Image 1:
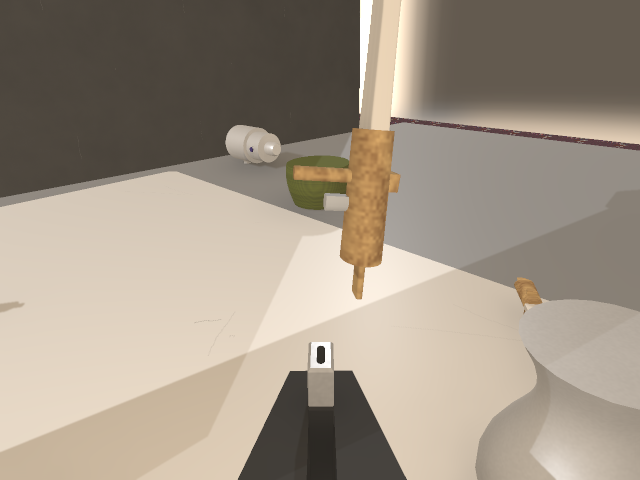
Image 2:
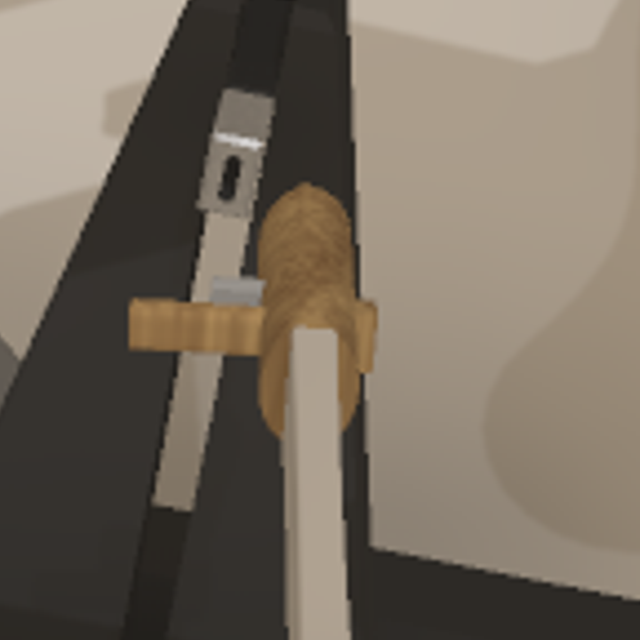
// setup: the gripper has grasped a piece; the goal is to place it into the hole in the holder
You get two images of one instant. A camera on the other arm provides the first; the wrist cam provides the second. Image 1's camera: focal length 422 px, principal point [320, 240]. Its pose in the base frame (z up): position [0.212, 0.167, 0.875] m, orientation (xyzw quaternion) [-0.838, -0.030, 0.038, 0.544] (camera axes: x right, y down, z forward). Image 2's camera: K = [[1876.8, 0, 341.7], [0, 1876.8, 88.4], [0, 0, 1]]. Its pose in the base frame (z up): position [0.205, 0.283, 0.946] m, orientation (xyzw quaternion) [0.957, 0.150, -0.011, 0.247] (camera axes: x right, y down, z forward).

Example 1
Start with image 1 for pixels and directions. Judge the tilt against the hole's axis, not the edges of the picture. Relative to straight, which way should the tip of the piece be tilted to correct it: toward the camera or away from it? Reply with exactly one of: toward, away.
away

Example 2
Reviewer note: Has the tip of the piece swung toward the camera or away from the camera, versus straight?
The tip has swung 9° toward the camera.

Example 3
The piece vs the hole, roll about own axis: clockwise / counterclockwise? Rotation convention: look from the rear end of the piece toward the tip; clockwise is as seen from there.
Counterclockwise

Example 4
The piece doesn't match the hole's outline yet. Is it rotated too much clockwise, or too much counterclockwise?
It's rotated too much counterclockwise.

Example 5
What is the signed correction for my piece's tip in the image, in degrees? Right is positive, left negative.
4°

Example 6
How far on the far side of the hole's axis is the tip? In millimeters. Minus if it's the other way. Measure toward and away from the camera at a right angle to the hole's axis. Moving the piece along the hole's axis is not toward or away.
4

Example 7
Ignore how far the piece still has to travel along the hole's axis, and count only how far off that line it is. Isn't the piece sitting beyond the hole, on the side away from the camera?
Yes

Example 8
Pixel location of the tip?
[356, 294]

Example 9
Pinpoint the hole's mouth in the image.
[320, 354]

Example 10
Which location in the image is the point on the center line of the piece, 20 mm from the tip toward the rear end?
[370, 152]

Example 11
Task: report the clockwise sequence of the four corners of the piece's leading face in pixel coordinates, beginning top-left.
[351, 289], [357, 289], [362, 299], [356, 299]

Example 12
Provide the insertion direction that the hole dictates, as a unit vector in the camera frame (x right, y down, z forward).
[0.01, 0.91, 0.41]

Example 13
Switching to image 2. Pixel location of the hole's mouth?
[230, 179]

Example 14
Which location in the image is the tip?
[303, 208]

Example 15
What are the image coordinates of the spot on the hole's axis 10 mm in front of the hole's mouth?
[210, 260]

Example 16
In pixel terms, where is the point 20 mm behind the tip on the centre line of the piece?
[308, 361]

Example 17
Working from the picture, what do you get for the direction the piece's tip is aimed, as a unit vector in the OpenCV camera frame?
[-0.03, -0.36, 0.93]

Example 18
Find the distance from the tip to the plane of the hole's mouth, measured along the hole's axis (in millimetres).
8

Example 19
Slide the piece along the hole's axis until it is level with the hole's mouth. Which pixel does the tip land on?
[314, 148]

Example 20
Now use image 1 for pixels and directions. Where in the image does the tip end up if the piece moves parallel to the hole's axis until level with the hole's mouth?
[355, 337]
